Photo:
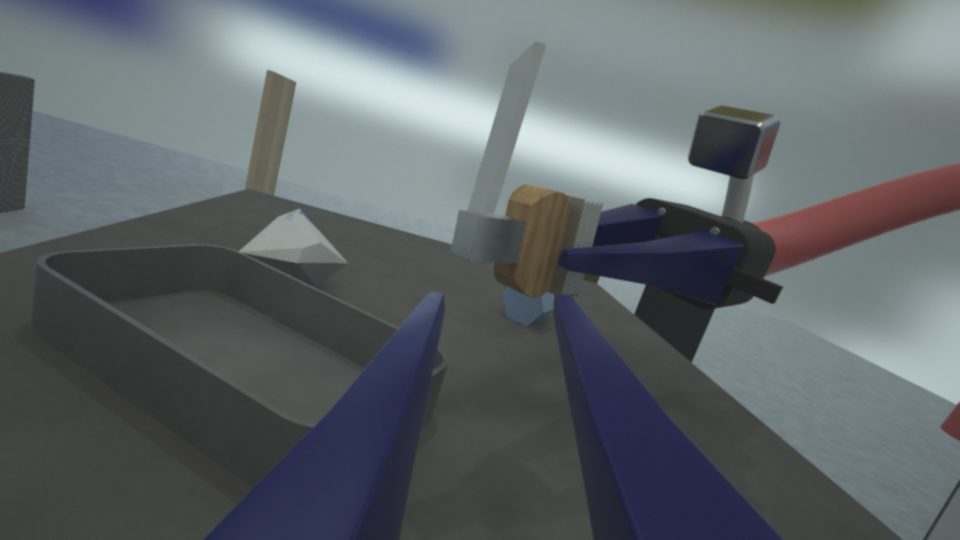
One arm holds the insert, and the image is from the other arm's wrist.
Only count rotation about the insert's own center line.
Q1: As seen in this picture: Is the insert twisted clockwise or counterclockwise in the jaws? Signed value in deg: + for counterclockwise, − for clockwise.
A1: 7
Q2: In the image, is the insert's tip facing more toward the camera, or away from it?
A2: toward
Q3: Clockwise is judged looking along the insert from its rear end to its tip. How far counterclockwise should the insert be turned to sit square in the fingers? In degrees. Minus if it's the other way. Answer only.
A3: 7
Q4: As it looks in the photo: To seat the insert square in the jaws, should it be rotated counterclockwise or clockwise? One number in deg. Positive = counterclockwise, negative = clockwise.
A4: -7
